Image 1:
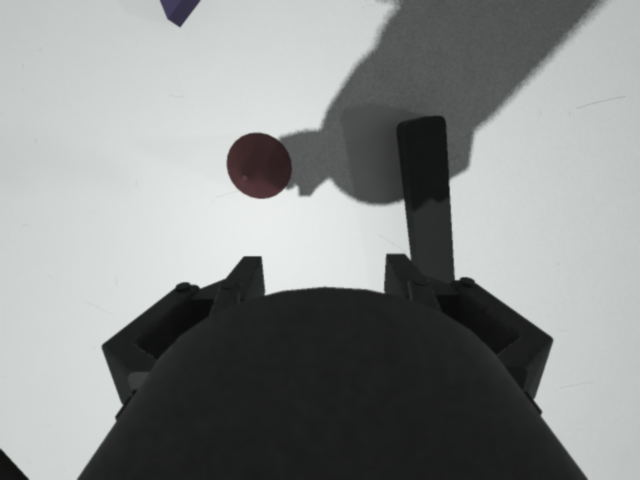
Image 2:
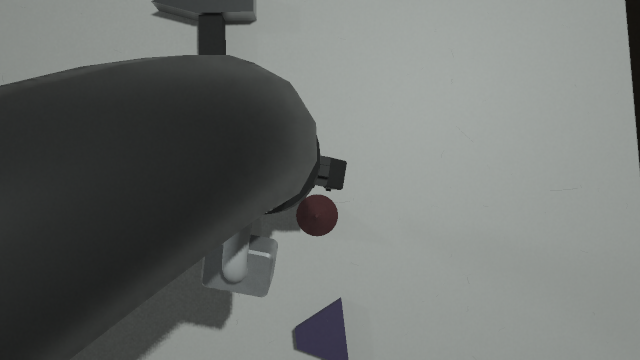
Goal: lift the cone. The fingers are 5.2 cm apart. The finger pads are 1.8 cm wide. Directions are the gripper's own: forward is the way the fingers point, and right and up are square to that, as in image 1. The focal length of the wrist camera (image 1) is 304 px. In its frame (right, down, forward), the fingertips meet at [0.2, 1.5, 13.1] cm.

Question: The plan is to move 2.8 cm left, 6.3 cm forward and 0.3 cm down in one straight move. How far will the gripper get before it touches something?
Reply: All the way

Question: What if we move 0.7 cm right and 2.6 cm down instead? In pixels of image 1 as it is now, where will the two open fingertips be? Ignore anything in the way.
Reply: [282, 324] and [395, 322]
